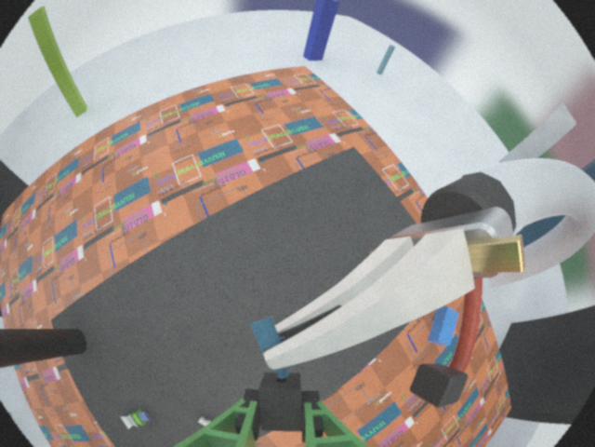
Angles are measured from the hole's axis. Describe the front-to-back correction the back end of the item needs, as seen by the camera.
Leaning toward the camera
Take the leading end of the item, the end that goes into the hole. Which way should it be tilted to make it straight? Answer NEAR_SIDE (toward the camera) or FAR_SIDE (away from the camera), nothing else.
FAR_SIDE
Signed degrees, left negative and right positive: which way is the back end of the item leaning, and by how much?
-21°
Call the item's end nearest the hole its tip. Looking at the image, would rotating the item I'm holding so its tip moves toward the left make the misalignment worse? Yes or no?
No
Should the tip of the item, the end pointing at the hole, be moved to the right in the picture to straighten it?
No
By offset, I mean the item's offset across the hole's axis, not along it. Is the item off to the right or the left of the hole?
It's off to the right.
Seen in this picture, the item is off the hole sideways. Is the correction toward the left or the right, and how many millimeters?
Toward the left, 1.4 mm
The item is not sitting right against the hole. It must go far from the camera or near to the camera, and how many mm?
Far from the camera, by 4.2 mm.
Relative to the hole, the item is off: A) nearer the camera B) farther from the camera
A
